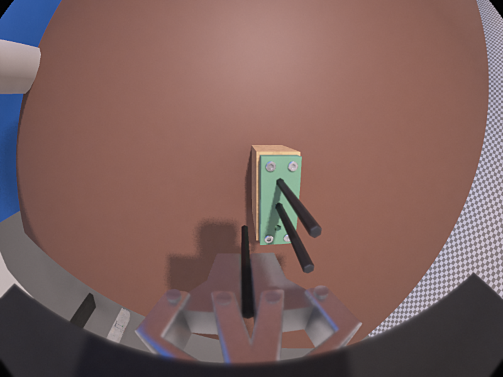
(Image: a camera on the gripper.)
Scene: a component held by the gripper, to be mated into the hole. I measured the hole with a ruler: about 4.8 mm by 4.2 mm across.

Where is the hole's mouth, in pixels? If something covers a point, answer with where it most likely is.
(277, 228)
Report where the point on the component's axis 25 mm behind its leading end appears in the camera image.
(245, 251)
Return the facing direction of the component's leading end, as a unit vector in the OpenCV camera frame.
[-0.05, -0.25, 0.97]
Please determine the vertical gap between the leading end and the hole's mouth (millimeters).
7
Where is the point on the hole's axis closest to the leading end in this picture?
(279, 233)
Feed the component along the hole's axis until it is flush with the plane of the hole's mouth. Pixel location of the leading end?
(244, 223)
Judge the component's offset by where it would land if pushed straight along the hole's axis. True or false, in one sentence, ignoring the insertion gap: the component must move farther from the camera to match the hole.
True, it must move farther from the camera.
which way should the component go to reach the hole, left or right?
right
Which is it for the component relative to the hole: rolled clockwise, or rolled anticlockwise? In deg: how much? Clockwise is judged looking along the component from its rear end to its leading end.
Hard to tell from this view: probably between 37° clockwise and 3° anticlockwise. I'd look again from closer, or from another side.
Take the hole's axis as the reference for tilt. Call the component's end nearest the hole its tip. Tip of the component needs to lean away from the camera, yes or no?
No
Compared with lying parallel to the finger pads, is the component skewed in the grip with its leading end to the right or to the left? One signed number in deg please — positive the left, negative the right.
-1
